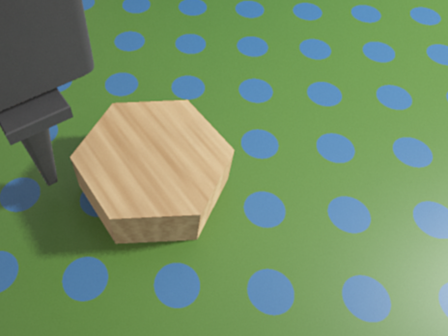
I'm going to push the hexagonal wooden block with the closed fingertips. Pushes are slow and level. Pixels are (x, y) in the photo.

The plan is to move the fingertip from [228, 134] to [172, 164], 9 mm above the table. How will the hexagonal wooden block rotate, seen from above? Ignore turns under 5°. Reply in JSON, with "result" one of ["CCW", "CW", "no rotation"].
{"result": "no rotation"}
